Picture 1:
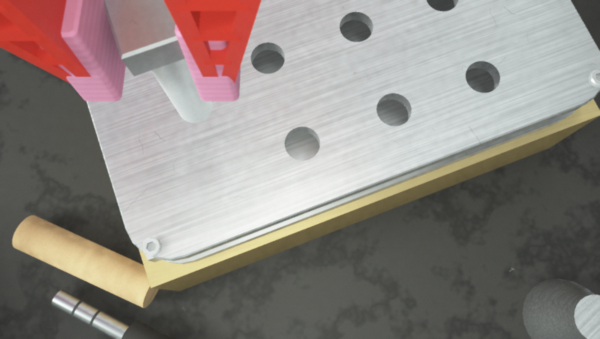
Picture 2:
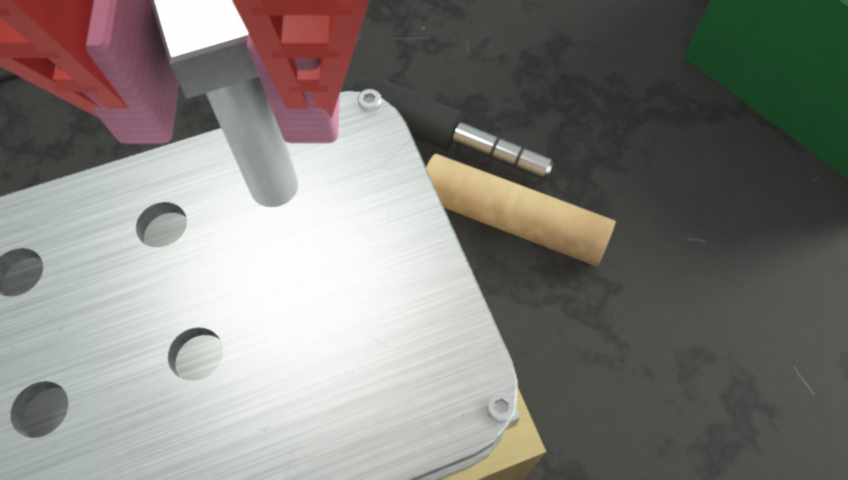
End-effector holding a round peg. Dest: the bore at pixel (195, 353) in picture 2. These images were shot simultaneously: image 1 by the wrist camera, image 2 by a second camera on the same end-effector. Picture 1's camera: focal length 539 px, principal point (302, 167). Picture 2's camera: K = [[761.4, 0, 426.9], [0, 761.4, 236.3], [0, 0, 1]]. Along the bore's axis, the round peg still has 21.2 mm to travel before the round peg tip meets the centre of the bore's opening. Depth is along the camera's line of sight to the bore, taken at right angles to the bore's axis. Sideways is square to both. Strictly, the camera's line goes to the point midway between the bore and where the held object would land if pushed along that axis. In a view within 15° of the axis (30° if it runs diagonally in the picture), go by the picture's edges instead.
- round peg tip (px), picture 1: (195, 106)
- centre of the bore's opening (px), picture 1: (267, 58)
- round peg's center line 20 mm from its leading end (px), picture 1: (176, 73)
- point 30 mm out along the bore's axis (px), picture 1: (260, 3)
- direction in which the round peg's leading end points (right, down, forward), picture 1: [0.00, 0.25, 0.97]
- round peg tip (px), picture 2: (273, 185)
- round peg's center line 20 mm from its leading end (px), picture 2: (249, 119)
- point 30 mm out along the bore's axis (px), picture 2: (139, 294)
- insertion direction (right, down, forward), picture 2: [0.00, 0.43, 0.90]
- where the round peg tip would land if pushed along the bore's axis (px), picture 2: (293, 238)
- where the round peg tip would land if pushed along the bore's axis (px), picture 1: (209, 133)

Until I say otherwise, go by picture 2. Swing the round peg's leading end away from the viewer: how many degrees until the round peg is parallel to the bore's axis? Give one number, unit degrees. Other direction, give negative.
0

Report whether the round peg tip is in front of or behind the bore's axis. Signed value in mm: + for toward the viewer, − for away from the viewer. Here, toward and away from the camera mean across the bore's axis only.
-10.6
